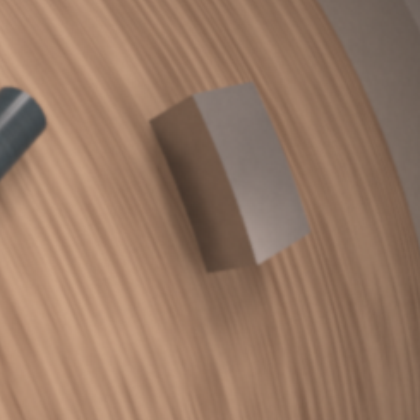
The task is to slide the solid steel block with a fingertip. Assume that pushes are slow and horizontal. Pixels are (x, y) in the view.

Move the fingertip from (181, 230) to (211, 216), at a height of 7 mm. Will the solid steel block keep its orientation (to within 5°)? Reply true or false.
false
